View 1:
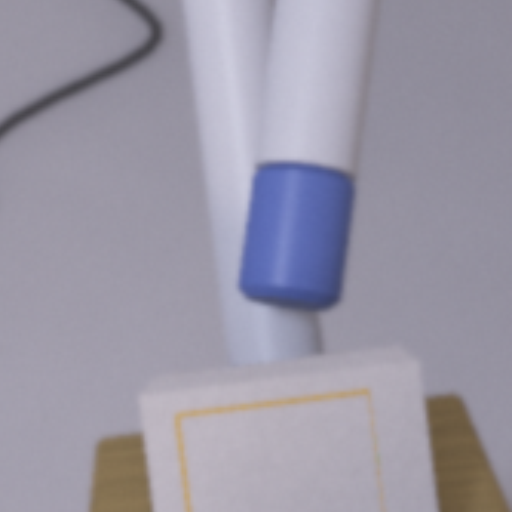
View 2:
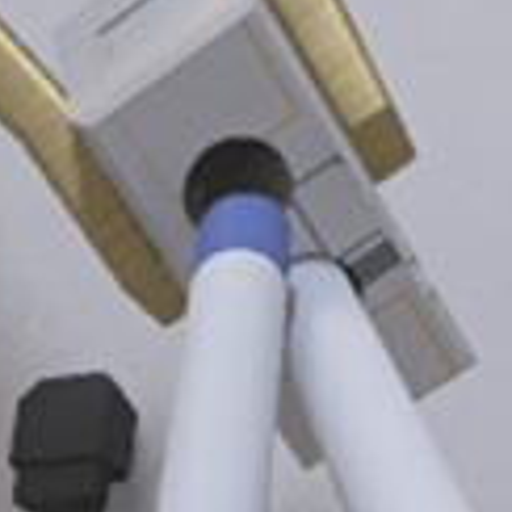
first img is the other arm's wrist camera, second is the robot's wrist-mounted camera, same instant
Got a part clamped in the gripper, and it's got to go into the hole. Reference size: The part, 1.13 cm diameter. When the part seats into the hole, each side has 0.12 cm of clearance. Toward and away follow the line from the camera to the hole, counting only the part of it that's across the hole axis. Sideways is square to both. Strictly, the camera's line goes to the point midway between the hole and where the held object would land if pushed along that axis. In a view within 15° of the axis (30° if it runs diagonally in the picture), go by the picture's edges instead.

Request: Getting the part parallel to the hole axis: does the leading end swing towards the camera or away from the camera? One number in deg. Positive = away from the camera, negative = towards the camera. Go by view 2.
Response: 7
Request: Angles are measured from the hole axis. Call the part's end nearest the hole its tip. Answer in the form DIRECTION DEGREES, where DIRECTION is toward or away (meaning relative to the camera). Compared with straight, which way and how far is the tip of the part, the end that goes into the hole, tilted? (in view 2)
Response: toward 7
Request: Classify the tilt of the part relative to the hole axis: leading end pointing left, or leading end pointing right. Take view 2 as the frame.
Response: right
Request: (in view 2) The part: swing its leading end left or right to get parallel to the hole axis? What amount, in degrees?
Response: 14° left
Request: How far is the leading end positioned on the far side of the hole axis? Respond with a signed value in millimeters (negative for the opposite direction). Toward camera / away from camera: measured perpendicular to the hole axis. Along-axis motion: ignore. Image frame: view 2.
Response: 3.1
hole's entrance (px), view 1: [281, 360]
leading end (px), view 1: [287, 303]
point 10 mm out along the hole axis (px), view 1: [269, 266]
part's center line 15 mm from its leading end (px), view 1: [306, 166]
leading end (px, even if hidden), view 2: [245, 233]
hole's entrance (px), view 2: [238, 192]
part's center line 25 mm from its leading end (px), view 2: [232, 342]
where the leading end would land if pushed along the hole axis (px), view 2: [239, 219]
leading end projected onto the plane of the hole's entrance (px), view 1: [294, 358]
